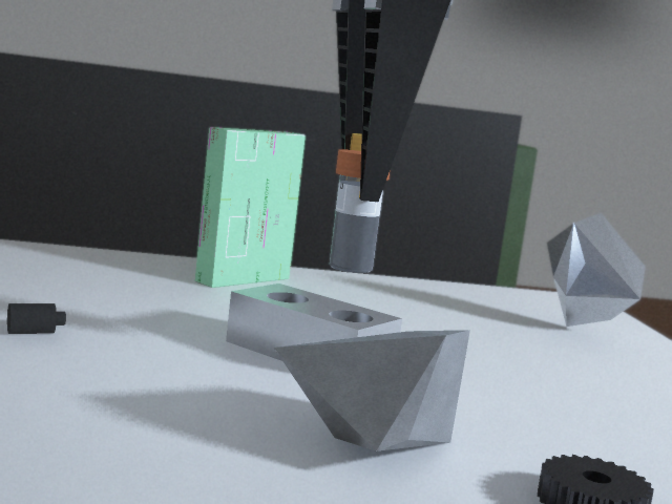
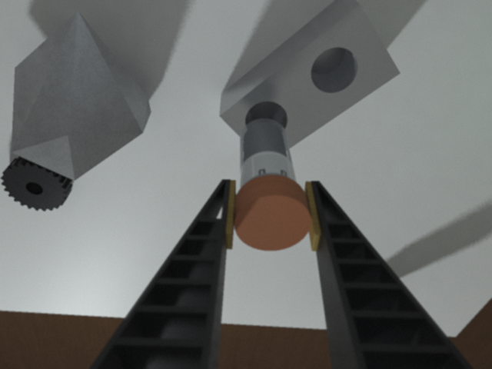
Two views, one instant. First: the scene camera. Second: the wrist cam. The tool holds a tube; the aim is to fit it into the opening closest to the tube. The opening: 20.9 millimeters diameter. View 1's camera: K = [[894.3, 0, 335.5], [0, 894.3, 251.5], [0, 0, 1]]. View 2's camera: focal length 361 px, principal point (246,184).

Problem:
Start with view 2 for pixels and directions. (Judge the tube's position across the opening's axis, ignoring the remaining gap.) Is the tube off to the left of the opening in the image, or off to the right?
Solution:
It's off to the left.

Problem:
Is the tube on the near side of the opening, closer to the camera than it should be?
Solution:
Yes

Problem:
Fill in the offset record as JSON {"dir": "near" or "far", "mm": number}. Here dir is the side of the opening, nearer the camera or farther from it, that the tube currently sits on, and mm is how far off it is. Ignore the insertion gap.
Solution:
{"dir": "near", "mm": 4.5}
